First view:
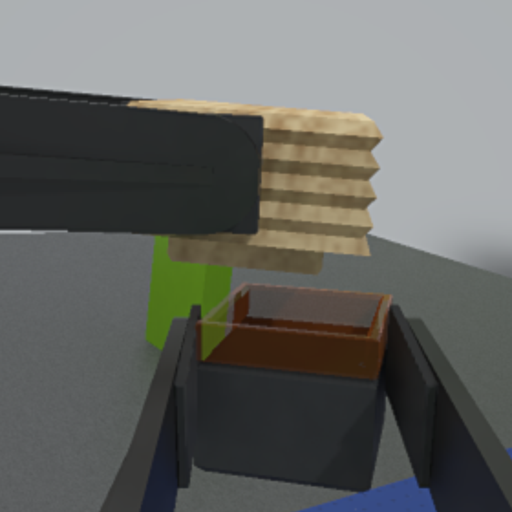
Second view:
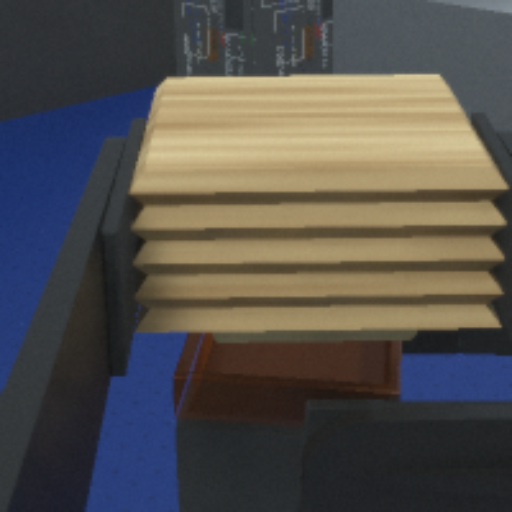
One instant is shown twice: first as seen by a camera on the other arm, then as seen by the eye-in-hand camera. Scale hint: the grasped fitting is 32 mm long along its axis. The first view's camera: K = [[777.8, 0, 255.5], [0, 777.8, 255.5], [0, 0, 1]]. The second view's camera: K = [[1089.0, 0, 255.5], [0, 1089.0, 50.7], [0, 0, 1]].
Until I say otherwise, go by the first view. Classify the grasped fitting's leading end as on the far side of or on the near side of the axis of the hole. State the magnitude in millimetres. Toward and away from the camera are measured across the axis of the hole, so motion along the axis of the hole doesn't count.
1 mm to the near side
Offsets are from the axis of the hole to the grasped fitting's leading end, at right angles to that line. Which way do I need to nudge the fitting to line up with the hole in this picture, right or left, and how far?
Right, 12 mm
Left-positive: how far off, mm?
12 mm
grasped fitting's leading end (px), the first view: x=251, y=253
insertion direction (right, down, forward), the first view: [-0.02, 0.98, 0.20]
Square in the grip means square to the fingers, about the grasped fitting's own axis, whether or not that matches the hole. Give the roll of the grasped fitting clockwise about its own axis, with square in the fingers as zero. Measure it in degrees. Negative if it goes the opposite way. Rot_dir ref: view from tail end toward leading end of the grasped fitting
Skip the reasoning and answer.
0.0
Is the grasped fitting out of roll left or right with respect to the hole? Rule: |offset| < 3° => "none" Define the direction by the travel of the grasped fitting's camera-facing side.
right
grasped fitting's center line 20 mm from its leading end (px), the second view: x=309, y=183
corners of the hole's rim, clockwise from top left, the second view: x=223, y=270, x=388, y=279, x=383, y=380, x=191, y=367
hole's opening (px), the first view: x=301, y=307
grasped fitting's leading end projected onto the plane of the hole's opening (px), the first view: x=250, y=306
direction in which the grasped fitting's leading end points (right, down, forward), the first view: [-0.08, 0.97, 0.21]
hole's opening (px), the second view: x=296, y=320
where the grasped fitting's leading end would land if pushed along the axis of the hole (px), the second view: x=309, y=357
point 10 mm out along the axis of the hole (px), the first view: x=303, y=263
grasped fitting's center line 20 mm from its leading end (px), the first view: x=258, y=162
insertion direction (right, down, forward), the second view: [0.02, 0.95, 0.32]
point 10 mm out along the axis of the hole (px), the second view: x=296, y=271
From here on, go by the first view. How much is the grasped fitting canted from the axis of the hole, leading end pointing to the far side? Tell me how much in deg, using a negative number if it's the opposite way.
0.6
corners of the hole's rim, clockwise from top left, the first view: x=212, y=320, x=249, y=285, x=379, y=296, x=366, y=334
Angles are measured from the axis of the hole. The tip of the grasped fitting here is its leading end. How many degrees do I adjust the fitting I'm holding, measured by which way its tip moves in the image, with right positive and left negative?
3.1°
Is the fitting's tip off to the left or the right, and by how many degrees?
The left, 3.1°
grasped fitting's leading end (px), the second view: x=309, y=294
